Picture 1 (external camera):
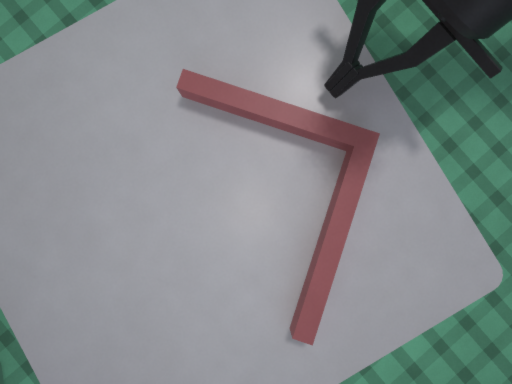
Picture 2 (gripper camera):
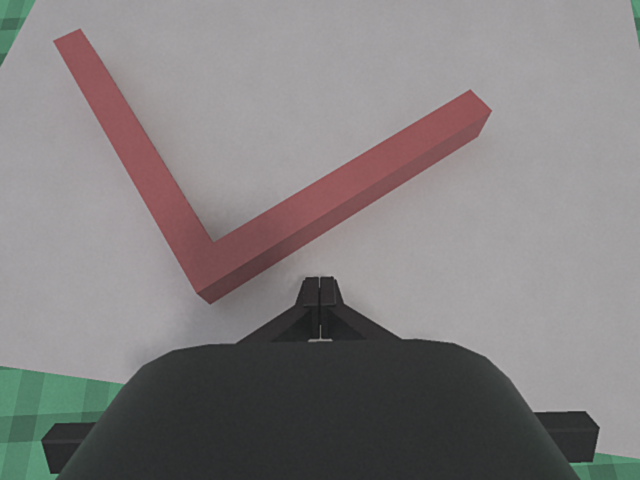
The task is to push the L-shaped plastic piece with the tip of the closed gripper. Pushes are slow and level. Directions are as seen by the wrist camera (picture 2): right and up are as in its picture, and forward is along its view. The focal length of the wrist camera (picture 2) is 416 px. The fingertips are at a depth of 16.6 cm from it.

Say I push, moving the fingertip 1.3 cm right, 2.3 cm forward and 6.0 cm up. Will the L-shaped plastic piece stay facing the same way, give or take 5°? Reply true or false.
false

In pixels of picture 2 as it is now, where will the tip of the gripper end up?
(349, 153)

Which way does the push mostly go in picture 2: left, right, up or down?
up

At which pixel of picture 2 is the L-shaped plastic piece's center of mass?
(238, 167)

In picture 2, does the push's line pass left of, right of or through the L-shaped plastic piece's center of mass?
Right of it

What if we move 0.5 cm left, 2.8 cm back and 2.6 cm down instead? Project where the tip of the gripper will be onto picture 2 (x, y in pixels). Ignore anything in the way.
(304, 380)
